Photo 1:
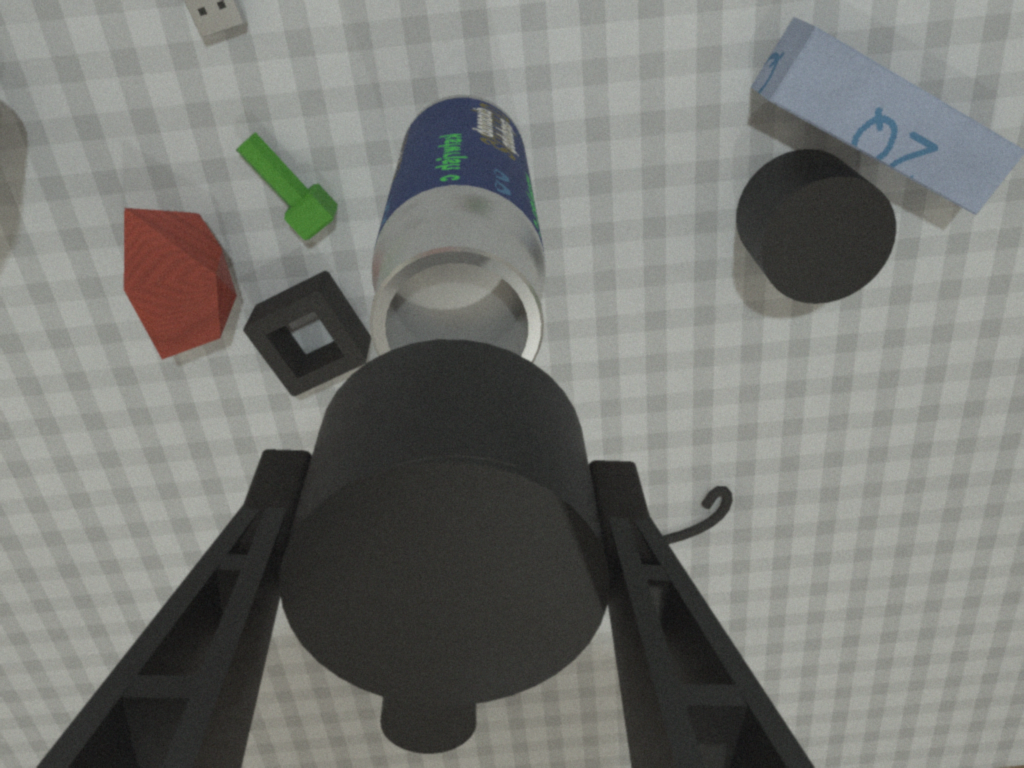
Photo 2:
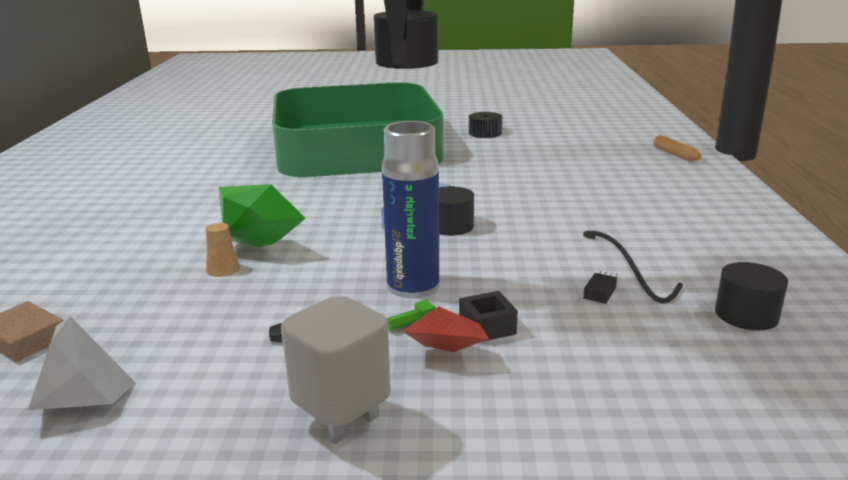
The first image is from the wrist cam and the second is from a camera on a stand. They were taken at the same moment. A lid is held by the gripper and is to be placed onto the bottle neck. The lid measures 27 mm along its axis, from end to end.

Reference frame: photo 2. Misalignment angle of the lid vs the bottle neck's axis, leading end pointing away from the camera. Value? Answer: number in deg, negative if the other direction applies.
0.2
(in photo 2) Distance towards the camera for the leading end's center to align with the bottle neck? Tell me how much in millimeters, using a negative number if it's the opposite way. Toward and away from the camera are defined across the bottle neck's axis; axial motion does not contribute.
0
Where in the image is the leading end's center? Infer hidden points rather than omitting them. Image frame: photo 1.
(452, 455)
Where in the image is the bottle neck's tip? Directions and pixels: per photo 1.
(457, 329)
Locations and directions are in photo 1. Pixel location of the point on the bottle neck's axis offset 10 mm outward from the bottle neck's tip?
(456, 356)
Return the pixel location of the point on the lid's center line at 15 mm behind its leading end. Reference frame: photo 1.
(449, 525)
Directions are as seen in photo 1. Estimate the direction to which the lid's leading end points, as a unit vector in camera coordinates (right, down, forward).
[-0.03, -0.51, 0.86]
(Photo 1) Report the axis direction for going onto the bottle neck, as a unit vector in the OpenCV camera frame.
[-0.04, -0.51, 0.86]
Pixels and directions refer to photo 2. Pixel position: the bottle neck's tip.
(409, 127)
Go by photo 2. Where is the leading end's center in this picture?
(407, 62)
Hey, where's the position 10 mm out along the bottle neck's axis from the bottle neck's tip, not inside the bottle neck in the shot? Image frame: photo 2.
(408, 111)
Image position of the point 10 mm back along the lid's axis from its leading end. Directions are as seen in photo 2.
(406, 45)
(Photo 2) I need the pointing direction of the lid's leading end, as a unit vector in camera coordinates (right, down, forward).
[0.02, 0.91, 0.42]
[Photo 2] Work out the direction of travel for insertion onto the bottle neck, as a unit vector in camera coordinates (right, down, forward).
[0.02, 0.91, 0.42]
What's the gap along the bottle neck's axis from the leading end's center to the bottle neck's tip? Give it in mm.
39 mm
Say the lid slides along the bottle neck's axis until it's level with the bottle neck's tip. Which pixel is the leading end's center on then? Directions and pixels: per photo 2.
(408, 127)
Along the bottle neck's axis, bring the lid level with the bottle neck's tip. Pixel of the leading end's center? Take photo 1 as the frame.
(457, 328)
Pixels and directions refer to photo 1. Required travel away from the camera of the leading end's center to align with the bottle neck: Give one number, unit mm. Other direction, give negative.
0
